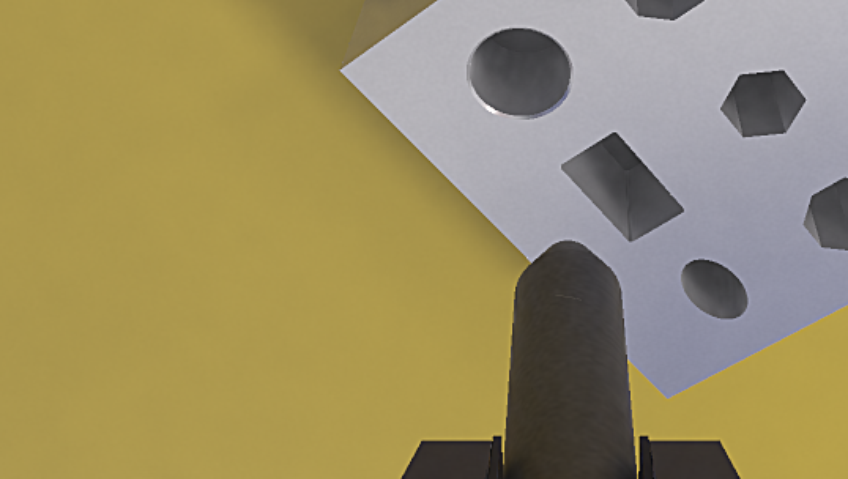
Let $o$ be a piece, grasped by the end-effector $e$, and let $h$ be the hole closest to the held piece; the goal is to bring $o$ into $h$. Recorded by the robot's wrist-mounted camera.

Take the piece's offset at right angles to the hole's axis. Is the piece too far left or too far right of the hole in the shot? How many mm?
Right, 7.8 mm

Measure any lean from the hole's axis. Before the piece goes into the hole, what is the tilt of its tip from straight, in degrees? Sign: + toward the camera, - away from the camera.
-8°
